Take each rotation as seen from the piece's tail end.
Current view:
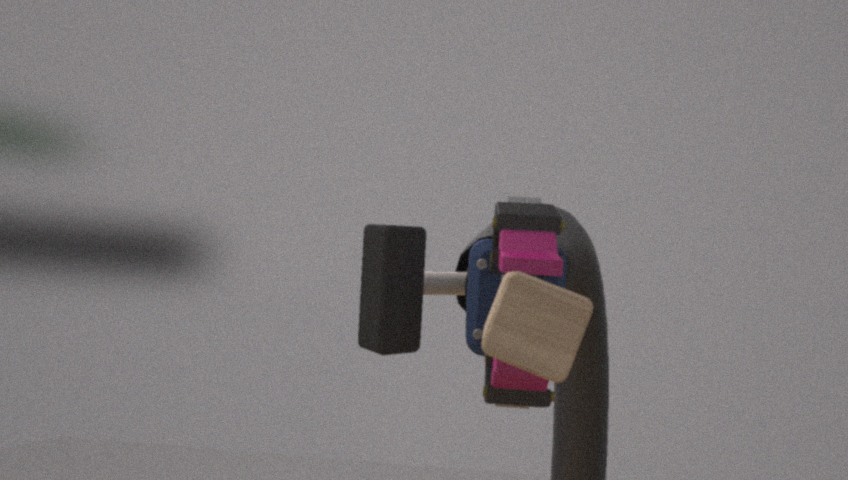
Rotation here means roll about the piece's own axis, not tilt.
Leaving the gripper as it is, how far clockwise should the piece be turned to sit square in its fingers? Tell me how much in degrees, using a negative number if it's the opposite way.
+18
